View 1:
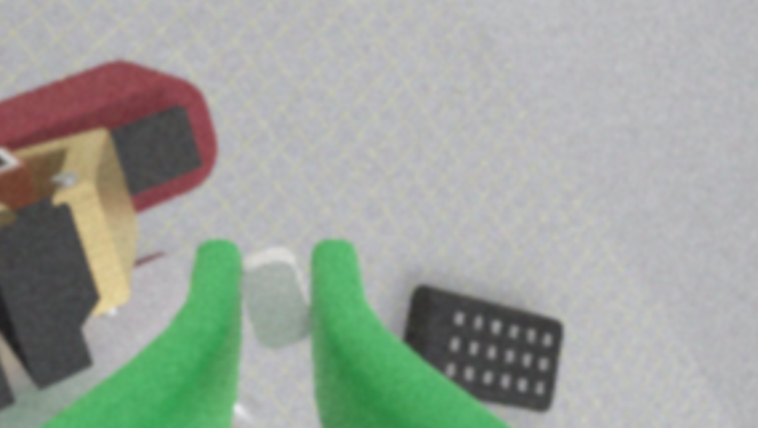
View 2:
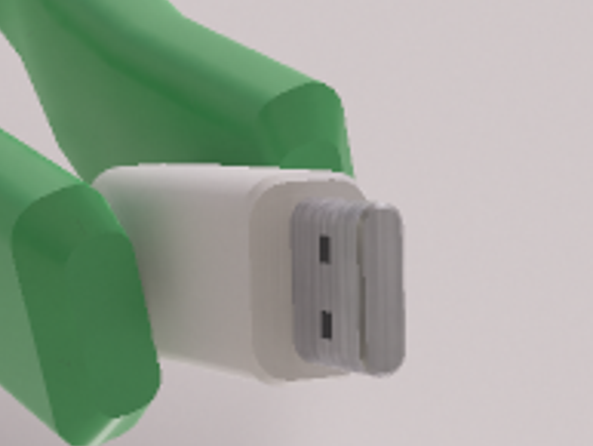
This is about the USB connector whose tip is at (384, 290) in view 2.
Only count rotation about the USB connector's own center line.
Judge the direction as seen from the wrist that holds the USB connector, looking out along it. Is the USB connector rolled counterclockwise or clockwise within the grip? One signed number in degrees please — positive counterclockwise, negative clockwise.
18.4
